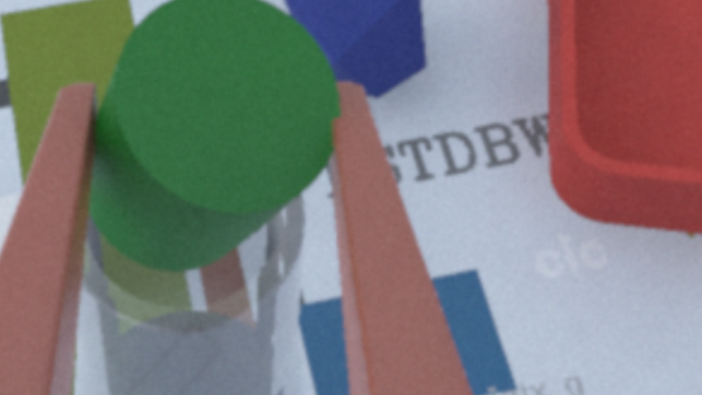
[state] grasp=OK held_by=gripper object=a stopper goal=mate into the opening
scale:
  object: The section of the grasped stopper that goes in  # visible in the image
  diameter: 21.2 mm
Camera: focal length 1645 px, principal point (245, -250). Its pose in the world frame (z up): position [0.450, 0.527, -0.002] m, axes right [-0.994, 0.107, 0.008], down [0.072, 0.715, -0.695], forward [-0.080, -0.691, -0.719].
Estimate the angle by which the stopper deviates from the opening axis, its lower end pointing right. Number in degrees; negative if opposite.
-14.7

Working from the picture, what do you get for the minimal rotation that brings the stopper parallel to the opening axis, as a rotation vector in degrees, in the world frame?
[11, 14, 0]

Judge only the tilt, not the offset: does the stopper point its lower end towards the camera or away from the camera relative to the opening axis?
away

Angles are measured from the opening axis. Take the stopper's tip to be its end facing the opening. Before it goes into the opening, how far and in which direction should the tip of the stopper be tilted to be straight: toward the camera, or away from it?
10.4° toward the camera

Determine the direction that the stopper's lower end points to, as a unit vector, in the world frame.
[0.25, -0.18, -0.95]

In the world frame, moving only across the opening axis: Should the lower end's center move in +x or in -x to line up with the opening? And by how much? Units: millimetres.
-x, 1.3 mm

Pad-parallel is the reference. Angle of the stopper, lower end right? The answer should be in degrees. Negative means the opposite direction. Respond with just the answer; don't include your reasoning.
-15.3

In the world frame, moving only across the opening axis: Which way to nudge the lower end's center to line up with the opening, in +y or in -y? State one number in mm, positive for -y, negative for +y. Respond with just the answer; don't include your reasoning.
1.9

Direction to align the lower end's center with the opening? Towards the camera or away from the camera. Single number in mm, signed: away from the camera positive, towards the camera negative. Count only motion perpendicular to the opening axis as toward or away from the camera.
2.0

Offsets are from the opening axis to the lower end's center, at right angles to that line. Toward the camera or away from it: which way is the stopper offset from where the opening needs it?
Toward

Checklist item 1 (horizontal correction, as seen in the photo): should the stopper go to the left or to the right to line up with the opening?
Right

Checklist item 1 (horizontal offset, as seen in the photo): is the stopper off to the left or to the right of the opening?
Left
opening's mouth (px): (183, 214)
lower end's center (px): (170, 181)
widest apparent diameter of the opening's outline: 197 px
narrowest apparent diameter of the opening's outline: 179 px
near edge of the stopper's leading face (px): (169, 271)
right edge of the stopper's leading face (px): (255, 184)
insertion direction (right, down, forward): [-0.01, 0.70, 0.72]
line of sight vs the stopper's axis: 23.8 degrees
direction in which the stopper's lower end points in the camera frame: [-0.27, 0.55, 0.79]
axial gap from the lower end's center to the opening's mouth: 10.8 mm
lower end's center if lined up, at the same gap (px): (181, 164)
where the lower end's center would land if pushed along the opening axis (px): (172, 231)
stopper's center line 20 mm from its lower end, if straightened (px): (165, 78)
